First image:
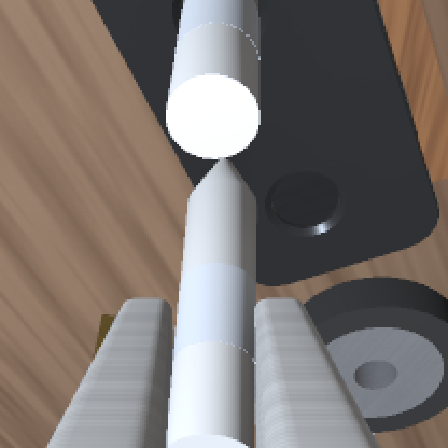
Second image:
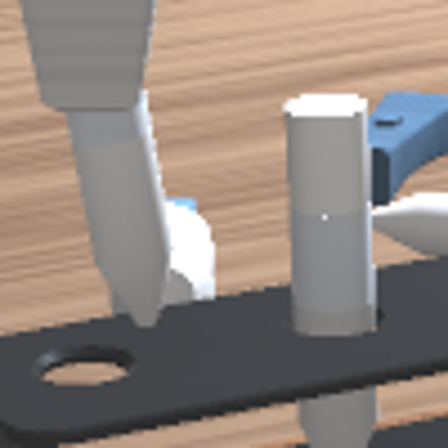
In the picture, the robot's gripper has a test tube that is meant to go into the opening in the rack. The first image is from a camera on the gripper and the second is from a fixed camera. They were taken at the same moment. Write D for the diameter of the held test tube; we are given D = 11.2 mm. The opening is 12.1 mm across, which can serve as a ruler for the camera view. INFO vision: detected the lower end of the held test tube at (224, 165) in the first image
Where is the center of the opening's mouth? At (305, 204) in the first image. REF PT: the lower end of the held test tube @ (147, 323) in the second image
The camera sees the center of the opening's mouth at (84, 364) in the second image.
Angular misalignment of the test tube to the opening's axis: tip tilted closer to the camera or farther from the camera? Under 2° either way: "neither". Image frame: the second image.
neither

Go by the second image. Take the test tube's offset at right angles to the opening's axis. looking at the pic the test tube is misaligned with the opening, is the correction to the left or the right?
to the left

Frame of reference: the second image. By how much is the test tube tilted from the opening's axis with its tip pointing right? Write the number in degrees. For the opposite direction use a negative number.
+7

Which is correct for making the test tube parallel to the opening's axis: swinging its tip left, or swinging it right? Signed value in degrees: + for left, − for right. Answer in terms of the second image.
+7

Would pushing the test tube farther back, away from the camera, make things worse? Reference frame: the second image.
Yes

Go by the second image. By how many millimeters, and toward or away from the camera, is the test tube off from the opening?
14 mm away from the camera.
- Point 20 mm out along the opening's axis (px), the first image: (311, 277)
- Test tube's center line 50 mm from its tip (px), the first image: (211, 416)
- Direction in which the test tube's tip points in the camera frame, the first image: [0.04, -0.78, 0.63]
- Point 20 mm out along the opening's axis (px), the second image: (75, 224)
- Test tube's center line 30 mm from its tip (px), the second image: (108, 120)
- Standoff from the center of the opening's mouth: 0.000 m
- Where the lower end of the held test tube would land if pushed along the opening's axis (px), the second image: (147, 326)
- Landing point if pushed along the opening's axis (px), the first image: (224, 164)
